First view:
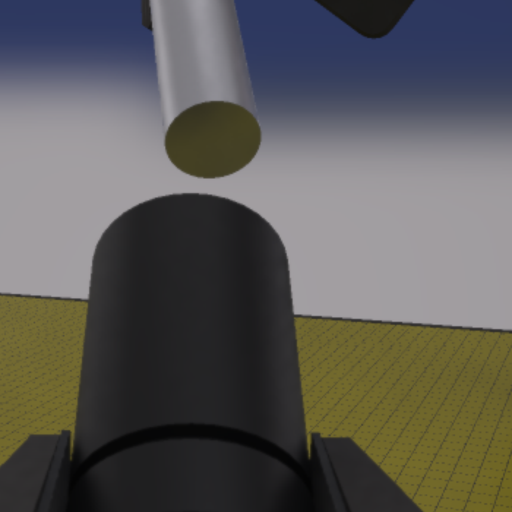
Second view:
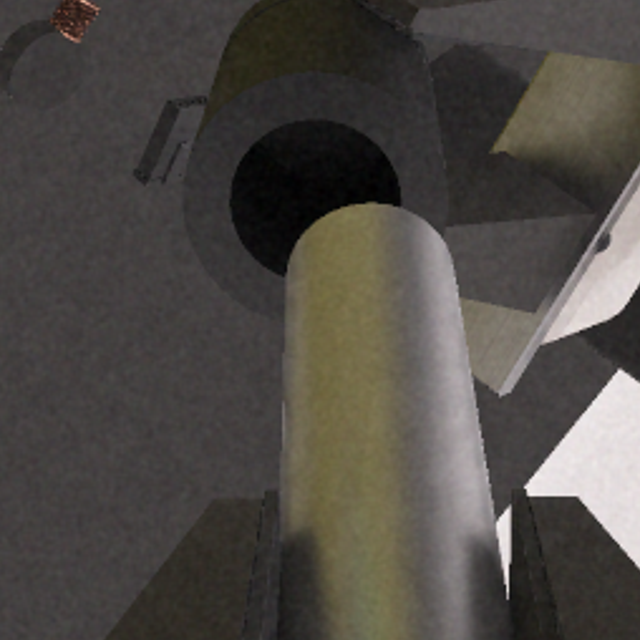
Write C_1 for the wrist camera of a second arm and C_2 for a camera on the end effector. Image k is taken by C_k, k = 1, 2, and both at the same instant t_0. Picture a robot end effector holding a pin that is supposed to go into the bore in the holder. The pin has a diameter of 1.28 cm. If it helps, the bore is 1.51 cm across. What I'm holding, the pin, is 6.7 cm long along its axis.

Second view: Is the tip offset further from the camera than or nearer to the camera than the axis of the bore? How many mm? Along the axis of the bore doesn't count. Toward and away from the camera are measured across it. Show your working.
The second view: tip at [370, 280], bore at [315, 203]
The first view: tip at [213, 140], bore at [190, 272]
Let g be the gap along the axis, d the offset away from the second view's camera, and s the offset to the right in the second view
s ≈ 4.7 mm
In the second view it looks 5.5 mm out along the axis: 0.3 g + 0.95 d - 0.05 s = 5.5
In the first view it looks 17.3 mm out along the axis: 0.65 g + 0.34 d + 0.67 s = 17.3
Solving: g = 22.3 mm, d = -1.0 mm
So: 1.0 mm nearer

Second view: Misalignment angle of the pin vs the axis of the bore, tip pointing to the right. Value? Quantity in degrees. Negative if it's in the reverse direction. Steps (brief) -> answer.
Tip at [370, 280]
30 mm back along its center line: [385, 496]
If it were straight, that would be at [372, 450]
The difference has a component of 15.0 px to the right
At about 16.45 px/mm, that's 15.0 / 16.45 = 0.9 mm
Its back end leans asin(0.9 / 30) = 2° that way, so its tip points to the left
So: -2

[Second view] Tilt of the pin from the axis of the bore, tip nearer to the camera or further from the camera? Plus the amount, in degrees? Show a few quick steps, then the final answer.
If it were straight, the pin would be seen about 20° from end-on
It's seen about 26° from end-on
Its back end leans 26 - 20 = 6° further from the camera, so its tip points nearer to the camera
So: 6° nearer
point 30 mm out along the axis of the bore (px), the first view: [190, 131]
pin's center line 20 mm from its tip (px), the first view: [199, 54]
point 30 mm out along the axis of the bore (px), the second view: [305, 328]
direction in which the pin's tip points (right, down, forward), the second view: [-0.04, -0.48, 0.88]
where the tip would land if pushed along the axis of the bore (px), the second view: [369, 194]
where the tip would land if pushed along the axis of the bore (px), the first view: [216, 248]
